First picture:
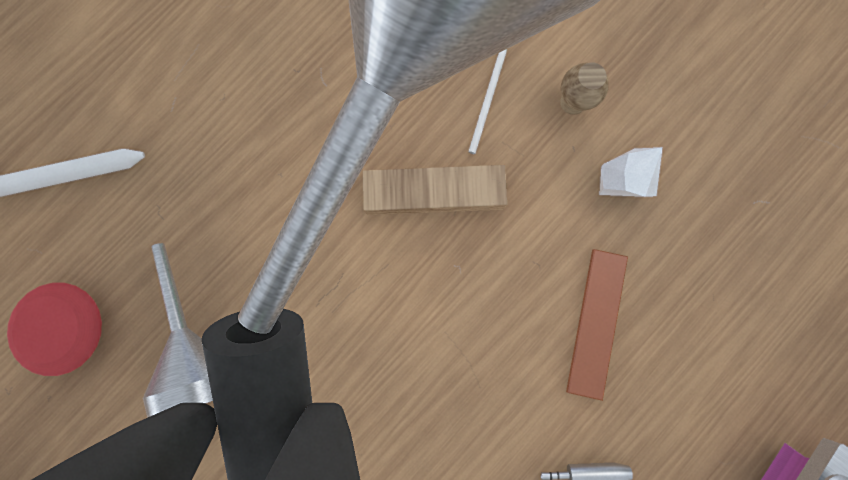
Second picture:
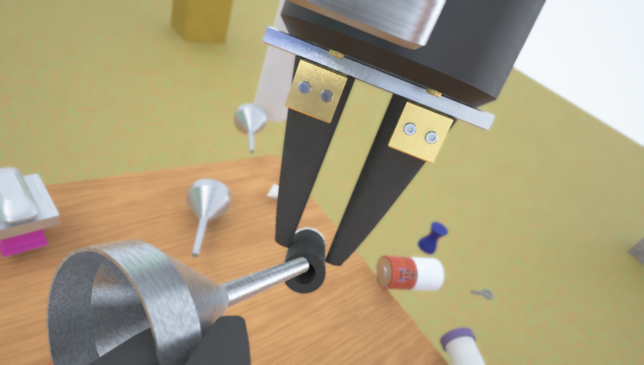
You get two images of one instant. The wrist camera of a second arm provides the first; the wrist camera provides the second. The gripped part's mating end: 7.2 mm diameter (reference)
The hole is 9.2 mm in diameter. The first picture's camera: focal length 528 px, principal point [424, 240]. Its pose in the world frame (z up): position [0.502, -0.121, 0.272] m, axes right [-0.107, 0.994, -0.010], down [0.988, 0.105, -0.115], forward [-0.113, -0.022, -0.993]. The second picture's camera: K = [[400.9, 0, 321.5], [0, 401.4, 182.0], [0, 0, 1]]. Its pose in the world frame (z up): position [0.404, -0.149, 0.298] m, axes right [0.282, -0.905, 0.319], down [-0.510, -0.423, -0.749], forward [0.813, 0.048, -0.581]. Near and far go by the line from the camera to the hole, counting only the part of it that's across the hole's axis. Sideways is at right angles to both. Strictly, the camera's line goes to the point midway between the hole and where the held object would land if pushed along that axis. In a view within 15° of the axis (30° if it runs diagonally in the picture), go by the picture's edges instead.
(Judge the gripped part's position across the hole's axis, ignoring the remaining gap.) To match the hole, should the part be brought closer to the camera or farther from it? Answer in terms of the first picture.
Farther

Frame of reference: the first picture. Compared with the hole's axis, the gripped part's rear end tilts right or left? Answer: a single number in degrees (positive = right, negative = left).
31
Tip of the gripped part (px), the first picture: [254, 322]
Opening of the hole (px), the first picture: [253, 329]
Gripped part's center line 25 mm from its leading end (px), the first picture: [325, 190]
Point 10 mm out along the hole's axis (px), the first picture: [246, 276]
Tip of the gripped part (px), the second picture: [302, 264]
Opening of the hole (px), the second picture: [303, 273]
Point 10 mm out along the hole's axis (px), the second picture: [302, 283]
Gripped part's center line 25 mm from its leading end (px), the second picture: [258, 282]
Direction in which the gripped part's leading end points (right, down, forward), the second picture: [0.52, -0.05, 0.85]
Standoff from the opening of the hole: 3.7 mm
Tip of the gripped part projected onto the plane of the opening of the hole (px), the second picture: [302, 261]
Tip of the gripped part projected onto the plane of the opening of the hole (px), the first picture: [257, 342]

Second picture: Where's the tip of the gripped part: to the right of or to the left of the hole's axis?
Left

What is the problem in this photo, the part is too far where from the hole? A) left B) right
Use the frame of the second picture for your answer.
A
